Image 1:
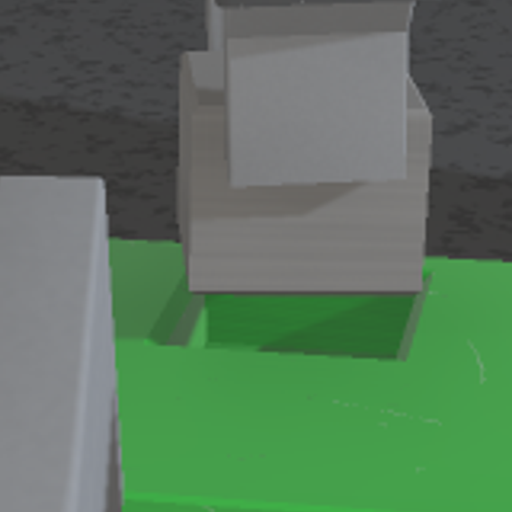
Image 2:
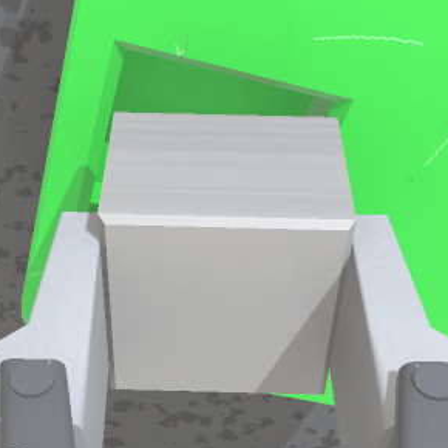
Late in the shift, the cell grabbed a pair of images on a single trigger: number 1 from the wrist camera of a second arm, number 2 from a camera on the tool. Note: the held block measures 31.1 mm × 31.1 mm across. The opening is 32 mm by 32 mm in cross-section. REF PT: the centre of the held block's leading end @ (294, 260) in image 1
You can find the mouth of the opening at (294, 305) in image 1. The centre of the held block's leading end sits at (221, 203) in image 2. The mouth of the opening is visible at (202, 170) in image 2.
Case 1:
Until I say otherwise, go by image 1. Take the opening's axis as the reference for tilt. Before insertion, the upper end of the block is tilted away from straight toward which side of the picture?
Right
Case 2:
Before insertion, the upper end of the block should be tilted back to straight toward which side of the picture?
Left
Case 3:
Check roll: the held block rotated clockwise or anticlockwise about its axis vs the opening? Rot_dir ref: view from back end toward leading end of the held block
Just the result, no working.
Anticlockwise
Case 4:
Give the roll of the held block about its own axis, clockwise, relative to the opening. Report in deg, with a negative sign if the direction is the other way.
-14.3
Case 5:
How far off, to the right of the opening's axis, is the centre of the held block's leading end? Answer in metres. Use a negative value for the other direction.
0.0000
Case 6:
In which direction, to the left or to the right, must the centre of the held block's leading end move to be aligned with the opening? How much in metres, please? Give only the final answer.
0.0000 m
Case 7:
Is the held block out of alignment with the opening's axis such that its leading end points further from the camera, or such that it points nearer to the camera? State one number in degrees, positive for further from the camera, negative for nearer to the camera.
-1.1
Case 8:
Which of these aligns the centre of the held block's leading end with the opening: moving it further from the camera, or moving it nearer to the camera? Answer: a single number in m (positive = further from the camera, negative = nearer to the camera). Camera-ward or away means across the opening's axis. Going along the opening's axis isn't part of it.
0.0028
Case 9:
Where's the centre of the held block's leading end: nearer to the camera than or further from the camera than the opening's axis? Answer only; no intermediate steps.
Nearer
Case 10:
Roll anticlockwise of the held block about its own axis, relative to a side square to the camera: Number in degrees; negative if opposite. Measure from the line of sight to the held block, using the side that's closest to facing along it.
6.1
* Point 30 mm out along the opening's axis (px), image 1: (296, 97)
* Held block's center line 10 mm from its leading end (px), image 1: (297, 190)
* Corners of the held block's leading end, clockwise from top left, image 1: (184, 226), (385, 228), (413, 295), (195, 295)
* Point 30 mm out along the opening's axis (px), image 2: (203, 302)
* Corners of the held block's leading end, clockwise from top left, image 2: (121, 114), (329, 119), (307, 279), (128, 274)
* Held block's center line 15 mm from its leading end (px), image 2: (221, 266)
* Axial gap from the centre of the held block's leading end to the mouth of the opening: 0.0078 m
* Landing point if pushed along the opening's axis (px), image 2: (220, 172)
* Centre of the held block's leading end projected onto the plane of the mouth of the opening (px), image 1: (294, 312)
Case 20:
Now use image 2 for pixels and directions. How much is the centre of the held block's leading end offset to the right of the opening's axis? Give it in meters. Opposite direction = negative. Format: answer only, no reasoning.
0.0028
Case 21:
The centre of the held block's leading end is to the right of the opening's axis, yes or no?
Yes
